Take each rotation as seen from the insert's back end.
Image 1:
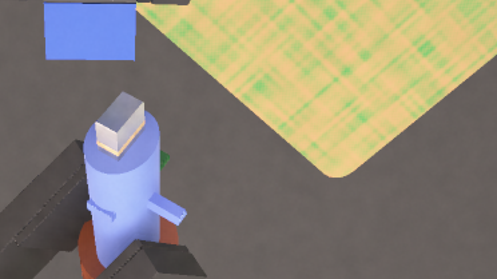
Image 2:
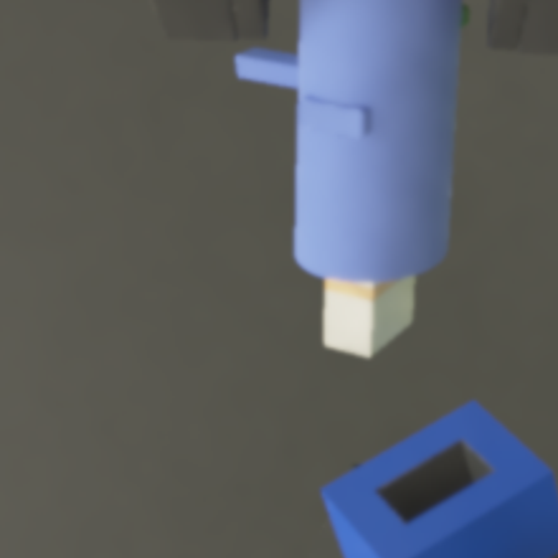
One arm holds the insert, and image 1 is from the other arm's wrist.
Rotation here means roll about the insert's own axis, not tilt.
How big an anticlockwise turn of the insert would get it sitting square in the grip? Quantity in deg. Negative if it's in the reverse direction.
27

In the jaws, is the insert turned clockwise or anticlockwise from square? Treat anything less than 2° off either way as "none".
Clockwise
